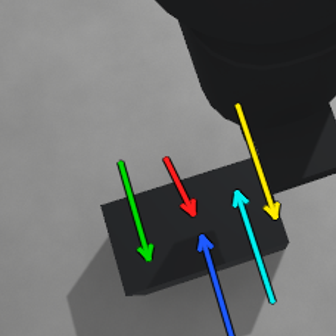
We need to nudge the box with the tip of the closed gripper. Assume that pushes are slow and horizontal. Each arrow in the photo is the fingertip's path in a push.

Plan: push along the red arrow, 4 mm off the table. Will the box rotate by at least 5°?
No
